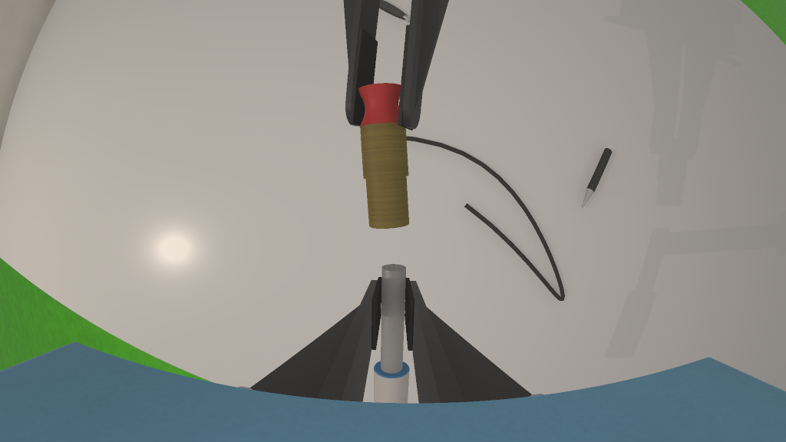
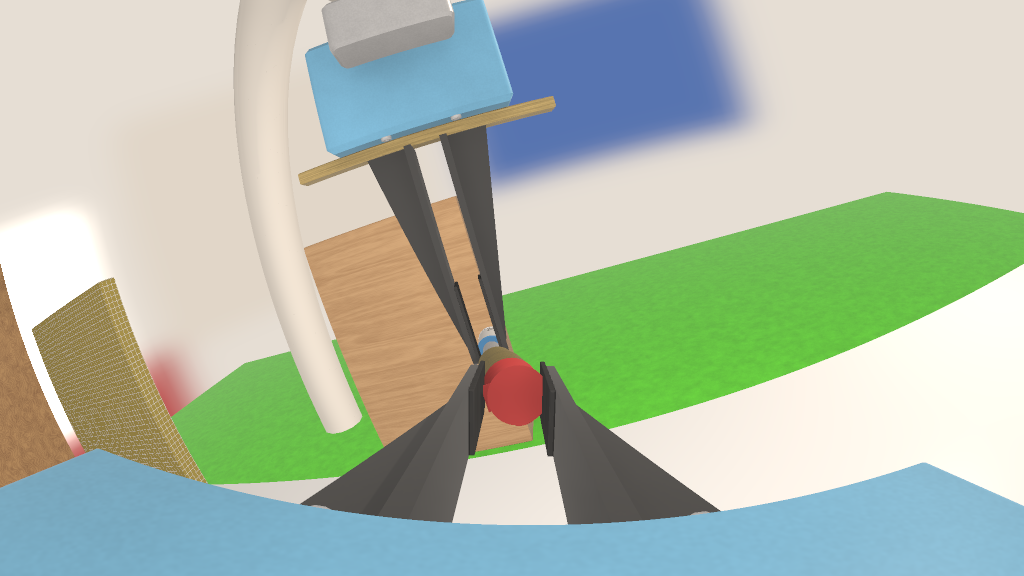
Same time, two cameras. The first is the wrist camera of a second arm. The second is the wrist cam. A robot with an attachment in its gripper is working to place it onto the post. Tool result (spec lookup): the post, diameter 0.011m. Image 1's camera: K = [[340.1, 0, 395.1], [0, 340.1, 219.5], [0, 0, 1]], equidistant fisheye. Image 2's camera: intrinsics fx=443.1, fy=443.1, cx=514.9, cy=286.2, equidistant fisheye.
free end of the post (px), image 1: (394, 267)
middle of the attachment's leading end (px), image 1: (389, 225)
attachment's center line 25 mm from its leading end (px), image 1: (385, 166)
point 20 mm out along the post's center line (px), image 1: (395, 223)
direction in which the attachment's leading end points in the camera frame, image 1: [0.06, 0.99, 0.15]
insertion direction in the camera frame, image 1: [-0.02, 0.99, 0.16]
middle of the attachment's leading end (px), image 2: (497, 365)
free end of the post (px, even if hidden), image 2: (493, 365)
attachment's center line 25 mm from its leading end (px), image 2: (504, 376)
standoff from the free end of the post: 20.0 mm
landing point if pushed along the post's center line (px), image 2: (496, 358)
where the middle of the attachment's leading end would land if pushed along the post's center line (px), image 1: (388, 269)
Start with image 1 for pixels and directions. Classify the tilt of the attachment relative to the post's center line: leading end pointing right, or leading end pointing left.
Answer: right
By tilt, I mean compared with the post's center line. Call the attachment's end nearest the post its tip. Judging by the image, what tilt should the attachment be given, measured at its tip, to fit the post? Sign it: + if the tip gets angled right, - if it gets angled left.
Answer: -5°
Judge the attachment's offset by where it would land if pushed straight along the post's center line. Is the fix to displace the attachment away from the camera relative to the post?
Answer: Yes
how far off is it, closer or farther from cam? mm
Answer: closer, 3.1 mm
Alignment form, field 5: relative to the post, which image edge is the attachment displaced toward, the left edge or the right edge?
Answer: Left edge
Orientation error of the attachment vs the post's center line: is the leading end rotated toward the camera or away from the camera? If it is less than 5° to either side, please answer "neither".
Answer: neither
